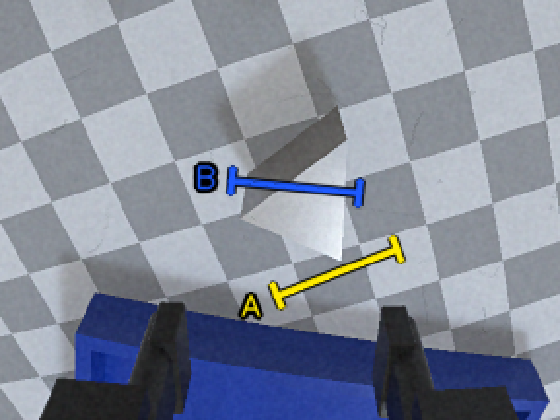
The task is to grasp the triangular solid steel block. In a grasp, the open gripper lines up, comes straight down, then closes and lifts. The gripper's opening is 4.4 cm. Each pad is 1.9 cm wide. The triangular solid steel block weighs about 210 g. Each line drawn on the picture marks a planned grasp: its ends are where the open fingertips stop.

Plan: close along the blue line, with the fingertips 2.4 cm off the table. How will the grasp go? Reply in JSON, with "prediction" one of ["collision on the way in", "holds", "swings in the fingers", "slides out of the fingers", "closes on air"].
{"prediction": "holds"}
